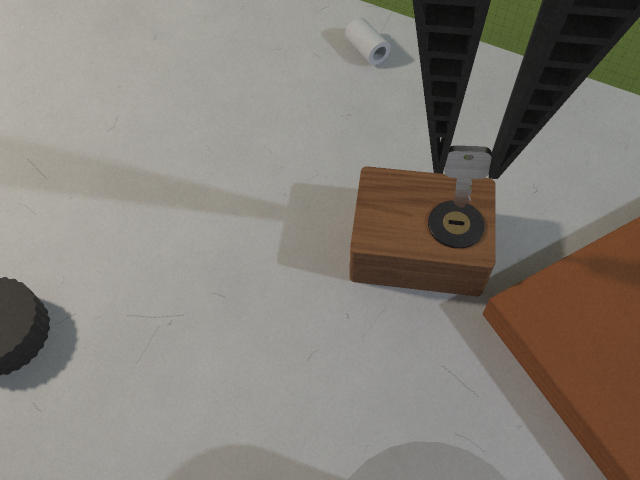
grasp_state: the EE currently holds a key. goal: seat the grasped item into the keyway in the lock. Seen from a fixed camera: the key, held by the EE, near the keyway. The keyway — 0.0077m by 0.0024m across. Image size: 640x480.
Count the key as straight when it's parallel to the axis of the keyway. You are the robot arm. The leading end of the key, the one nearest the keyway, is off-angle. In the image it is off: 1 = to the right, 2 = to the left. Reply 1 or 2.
1
